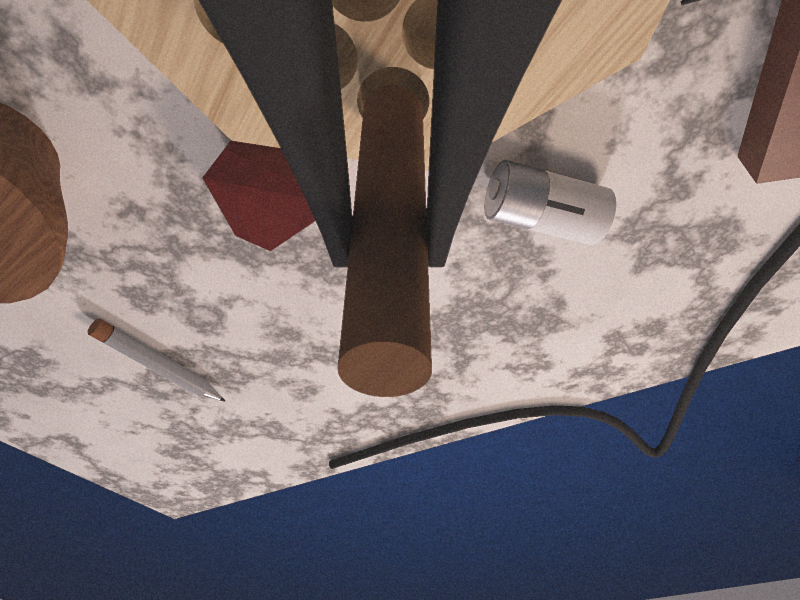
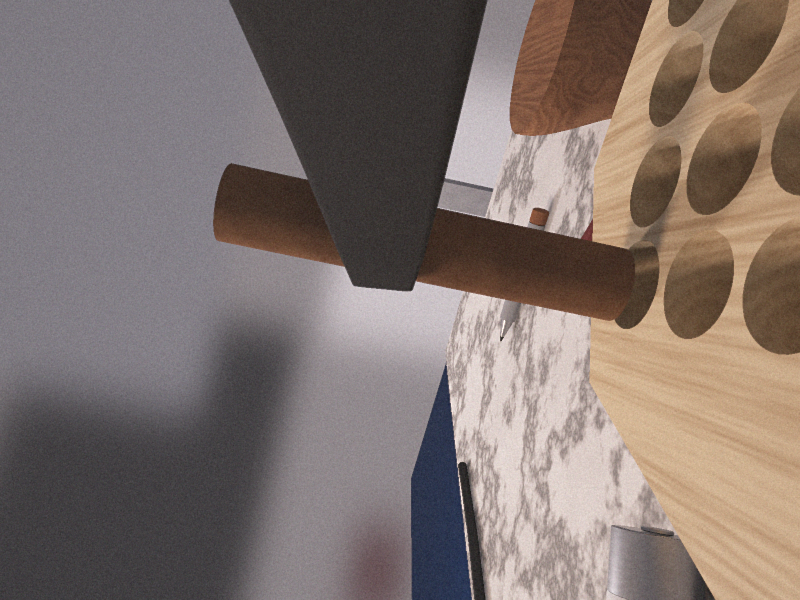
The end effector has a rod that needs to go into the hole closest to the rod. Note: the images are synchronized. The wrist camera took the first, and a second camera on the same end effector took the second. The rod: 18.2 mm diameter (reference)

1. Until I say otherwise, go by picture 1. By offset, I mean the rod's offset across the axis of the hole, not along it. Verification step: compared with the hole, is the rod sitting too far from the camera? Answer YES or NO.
YES
